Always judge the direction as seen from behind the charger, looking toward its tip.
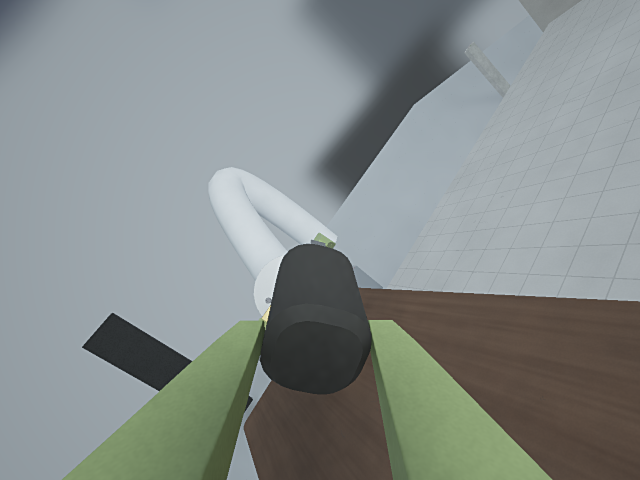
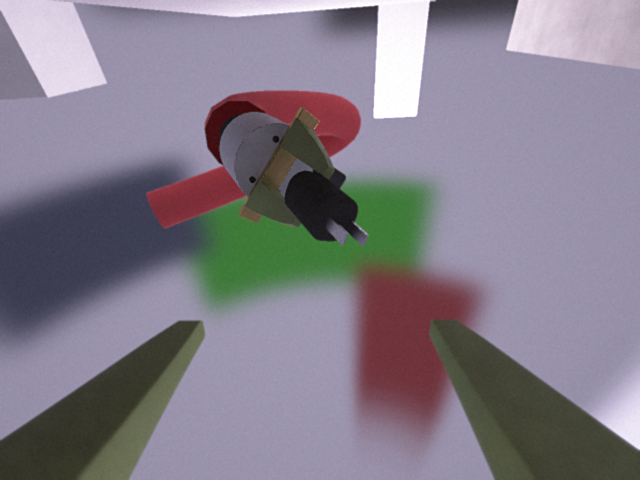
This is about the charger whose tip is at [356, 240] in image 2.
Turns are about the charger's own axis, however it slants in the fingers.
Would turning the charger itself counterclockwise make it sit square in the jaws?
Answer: Yes

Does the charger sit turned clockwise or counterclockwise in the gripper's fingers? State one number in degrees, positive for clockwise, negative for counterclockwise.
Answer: +17

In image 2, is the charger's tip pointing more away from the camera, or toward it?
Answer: Toward
